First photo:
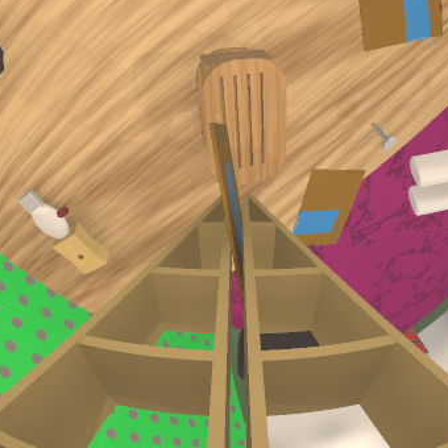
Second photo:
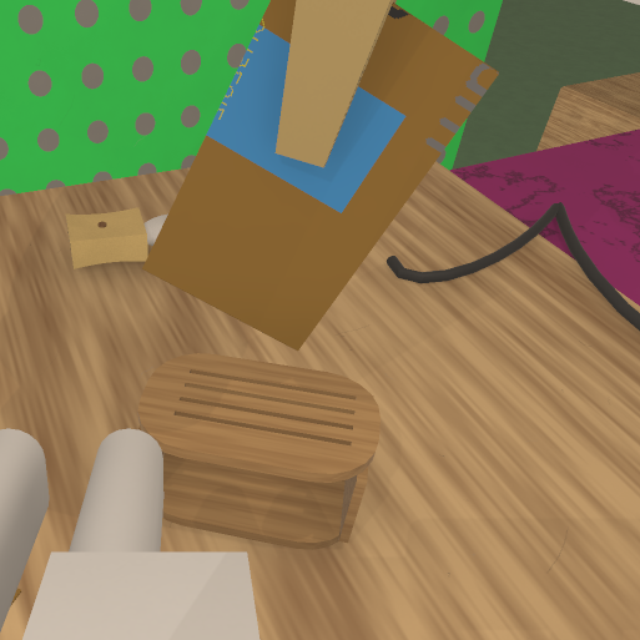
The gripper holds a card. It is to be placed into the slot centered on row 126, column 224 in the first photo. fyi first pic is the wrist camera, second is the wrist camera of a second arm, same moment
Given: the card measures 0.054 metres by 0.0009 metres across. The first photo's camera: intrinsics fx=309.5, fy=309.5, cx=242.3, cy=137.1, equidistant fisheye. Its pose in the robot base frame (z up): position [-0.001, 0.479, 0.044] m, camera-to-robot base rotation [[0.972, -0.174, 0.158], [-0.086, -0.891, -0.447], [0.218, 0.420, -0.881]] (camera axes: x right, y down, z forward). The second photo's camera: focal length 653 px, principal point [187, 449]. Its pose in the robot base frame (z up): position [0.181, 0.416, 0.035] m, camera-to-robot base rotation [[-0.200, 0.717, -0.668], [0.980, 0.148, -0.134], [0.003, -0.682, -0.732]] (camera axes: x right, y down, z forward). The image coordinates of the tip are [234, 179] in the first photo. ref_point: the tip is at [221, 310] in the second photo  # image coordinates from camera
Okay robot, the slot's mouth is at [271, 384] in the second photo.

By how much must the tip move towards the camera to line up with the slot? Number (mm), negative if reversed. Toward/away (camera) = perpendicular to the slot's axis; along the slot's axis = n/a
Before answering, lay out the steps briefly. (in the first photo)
The first photo: tip at [234, 179], slot at [224, 126]
The second photo: tip at [221, 310], slot at [271, 384]
Let g be the gap along the axis, d the offset away from the first photo's camera, and s the offset to the right in the first photo
s ≈ -5.2 mm
In the first photo it looks 26.0 mm out along the axis: 0.42 g + 0.91 d + 0.03 s = 26.0
In the second photo it looks 20.4 mm out along the axis: 0.76 g - 0.12 d - 0.64 s = 20.4
Solving: g = 25.2 mm, d = 17.1 mm
Answer: 17.1
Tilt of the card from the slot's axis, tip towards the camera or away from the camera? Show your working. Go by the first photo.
If it were straight, the card would be seen about 35° from end-on
It's seen about 10° from end-on
Its rear end leans 35 - 10 = 25° towards the camera, so its tip points away from the camera
Answer: Away
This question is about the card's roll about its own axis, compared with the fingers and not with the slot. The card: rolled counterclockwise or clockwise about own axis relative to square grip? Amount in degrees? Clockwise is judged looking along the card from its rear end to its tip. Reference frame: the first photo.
10° counterclockwise
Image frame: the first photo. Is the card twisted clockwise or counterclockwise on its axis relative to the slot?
Counterclockwise
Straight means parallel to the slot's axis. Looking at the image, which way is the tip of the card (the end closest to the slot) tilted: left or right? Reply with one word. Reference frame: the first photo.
right
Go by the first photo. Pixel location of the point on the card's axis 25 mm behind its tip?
[234, 189]
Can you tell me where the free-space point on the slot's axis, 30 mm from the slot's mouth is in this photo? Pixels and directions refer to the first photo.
[235, 151]
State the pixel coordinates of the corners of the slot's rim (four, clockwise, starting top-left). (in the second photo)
[192, 369], [354, 395], [354, 399], [190, 373]
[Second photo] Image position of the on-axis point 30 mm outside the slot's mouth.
[281, 307]
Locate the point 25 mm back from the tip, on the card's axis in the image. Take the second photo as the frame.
[263, 240]
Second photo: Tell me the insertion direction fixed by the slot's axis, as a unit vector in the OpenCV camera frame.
[0.00, 0.68, 0.73]
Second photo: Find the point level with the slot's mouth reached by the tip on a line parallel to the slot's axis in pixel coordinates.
[218, 374]
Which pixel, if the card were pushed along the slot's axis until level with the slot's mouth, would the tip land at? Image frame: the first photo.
[226, 155]
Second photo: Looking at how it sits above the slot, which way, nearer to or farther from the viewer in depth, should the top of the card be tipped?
Toward the viewer
